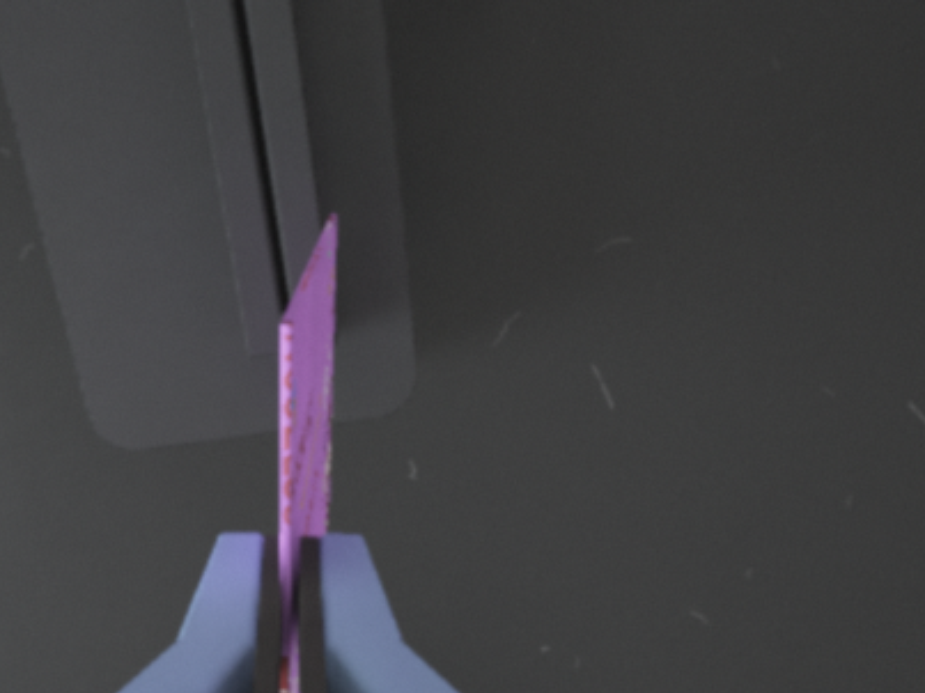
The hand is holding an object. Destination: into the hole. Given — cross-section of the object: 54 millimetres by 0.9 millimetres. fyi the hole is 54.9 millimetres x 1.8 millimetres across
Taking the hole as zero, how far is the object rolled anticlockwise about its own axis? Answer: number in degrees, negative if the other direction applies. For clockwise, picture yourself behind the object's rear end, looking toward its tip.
-9
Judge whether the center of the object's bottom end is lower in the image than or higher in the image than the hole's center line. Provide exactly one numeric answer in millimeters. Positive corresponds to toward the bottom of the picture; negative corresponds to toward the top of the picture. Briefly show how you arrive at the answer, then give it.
Tip at [329, 374], hole at [262, 152]
Gap along the axis ≈ 11.7 mm
Pushed straight in, it lands at [329, 359]
Its miss has a component of 205.4 px toward the bottom of the picture
Scale that way ≈ 5.73 px/mm
Offset = 205.4 / 5.73 = 35.8 mm
Answer: 35.8
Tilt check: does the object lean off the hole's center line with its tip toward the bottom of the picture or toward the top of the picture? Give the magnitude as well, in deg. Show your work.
Tip at [329, 374]
50 mm back along its center line: [310, 475]
If it were straight, that would be at [329, 473]
The difference has a component of 2.5 px toward the bottom of the picture
At about 7.29 px/mm, that's 2.5 / 7.29 = 0.3 mm
Its rear end leans asin(0.3 / 50) = 0° that way
Answer: 0°
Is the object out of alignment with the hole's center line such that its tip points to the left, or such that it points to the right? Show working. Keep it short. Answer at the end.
Tip at [329, 374]
50 mm back along its center line: [310, 475]
If it were straight, that would be at [329, 473]
The difference has a component of 18.3 px to the left
At about 7.76 px/mm, that's 18.3 / 7.76 = 2.4 mm
Its rear end leans asin(2.4 / 50) = 3° that way, so its tip points to the right
Answer: right
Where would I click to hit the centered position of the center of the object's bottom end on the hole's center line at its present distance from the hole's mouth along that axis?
[257, 155]
